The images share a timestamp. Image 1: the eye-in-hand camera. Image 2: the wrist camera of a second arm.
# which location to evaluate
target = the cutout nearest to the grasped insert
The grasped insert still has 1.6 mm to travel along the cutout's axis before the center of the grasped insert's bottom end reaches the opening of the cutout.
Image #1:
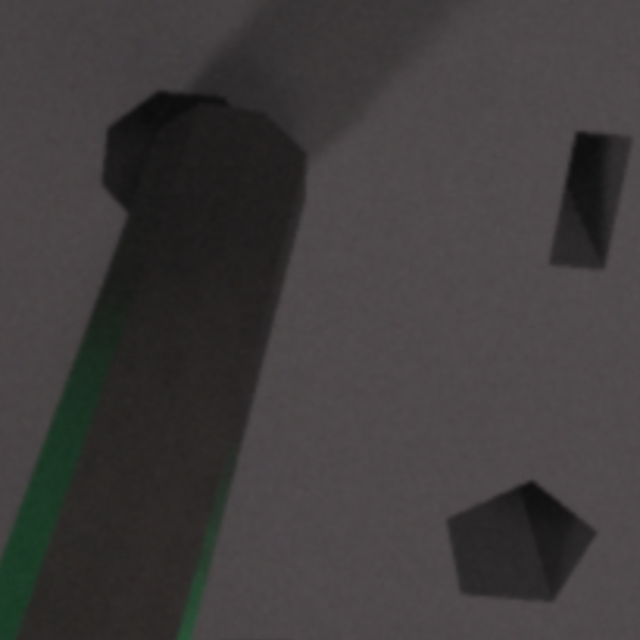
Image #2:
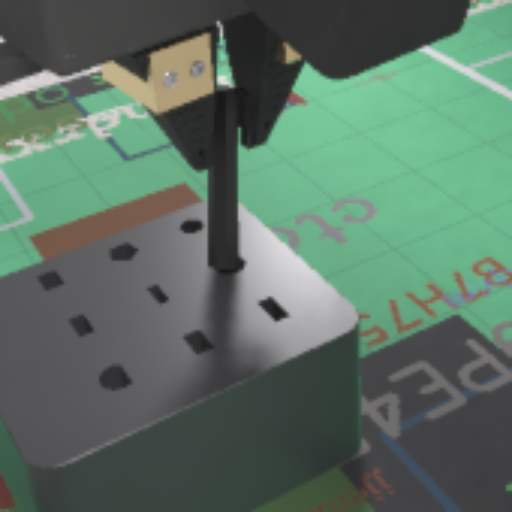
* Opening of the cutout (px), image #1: (181, 163)
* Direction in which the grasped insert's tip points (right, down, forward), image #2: [0.01, 0.99, 0.17]
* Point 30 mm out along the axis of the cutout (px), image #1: (198, 531)
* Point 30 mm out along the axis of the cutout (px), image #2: (221, 177)
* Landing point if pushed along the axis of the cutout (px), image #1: (231, 148)
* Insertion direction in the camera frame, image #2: [0.08, 0.86, 0.51]
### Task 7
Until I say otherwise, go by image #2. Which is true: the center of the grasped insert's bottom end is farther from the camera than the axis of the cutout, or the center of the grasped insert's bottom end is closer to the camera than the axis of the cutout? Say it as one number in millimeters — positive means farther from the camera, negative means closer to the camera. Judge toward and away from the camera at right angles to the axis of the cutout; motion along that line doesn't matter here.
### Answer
-2.3
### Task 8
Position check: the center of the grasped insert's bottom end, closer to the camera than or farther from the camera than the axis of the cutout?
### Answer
Closer
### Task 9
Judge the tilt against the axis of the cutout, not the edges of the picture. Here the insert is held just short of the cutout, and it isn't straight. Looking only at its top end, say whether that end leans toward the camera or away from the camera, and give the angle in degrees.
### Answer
Away from the camera, 20.5°
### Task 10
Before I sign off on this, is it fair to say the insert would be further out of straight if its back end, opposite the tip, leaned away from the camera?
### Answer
Yes
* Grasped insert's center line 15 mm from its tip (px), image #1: (166, 375)
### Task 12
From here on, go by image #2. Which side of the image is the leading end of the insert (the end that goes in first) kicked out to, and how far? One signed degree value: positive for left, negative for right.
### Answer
4.9°
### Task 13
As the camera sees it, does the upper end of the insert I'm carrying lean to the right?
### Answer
Yes
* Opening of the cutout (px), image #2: (230, 264)
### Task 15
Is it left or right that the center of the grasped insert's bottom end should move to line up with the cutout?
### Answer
Right
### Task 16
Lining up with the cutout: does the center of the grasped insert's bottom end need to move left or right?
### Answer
Right
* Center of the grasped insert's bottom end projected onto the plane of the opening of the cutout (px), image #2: (224, 270)
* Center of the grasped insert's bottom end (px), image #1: (232, 163)
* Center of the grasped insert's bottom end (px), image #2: (223, 265)
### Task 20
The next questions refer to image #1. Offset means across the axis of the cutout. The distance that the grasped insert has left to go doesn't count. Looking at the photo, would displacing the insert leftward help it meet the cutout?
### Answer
Yes
